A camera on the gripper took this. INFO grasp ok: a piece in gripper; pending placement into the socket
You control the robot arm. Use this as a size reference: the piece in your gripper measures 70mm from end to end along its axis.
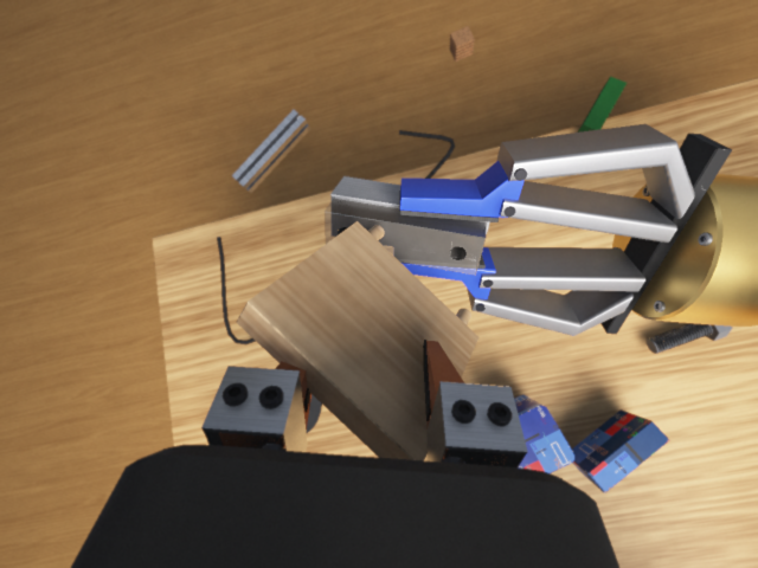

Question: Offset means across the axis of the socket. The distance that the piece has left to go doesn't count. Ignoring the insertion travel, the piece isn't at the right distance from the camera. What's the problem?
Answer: It's too far from the camera.
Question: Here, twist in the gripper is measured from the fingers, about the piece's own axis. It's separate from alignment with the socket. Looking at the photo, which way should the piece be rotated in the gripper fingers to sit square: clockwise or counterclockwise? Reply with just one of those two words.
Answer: counterclockwise
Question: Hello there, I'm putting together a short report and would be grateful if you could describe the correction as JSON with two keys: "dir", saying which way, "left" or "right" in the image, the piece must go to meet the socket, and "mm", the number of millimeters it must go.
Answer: {"dir": "left", "mm": 11.6}
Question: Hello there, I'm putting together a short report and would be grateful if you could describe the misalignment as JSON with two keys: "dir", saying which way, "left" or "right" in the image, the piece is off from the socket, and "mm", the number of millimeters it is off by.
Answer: {"dir": "right", "mm": 11.6}
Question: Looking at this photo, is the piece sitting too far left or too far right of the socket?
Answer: It's sitting too far right.
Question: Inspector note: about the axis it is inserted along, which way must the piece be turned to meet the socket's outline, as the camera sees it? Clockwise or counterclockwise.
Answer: counterclockwise
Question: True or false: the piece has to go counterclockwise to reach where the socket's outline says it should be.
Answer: True.
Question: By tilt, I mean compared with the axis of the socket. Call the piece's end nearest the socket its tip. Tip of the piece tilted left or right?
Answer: Right
